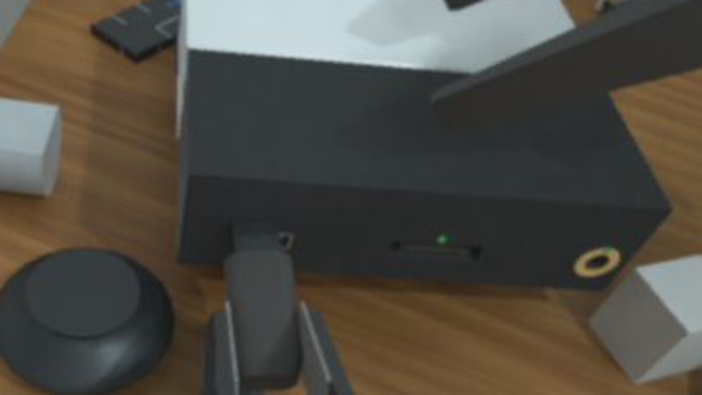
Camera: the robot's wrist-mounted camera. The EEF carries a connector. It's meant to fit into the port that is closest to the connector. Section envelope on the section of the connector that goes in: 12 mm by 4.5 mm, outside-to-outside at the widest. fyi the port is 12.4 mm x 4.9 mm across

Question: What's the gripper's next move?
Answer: Swing the connector's back end 3° toward the camera, pivoting on its tip. Twist it 6° clockwise, as seen from its back end. Move the connector 3 mm right and 7 mm away from the camera. Then slide it straight in.

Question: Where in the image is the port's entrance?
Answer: (266, 240)

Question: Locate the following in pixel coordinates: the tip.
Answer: (253, 226)

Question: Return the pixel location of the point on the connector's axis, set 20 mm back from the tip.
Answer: (259, 286)

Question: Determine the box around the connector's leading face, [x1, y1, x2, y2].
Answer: [230, 220, 277, 232]

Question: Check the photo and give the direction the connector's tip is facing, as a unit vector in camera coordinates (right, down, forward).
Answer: [-0.03, -0.82, 0.57]

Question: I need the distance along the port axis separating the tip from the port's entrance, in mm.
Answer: 1

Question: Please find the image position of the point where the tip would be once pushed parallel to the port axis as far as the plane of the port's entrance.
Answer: (253, 223)

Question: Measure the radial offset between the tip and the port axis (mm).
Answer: 8
